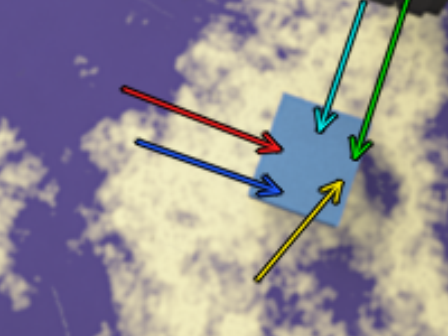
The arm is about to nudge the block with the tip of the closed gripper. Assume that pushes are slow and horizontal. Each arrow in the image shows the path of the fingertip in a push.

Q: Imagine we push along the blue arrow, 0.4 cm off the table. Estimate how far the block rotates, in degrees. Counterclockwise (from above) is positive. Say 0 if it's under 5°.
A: 30
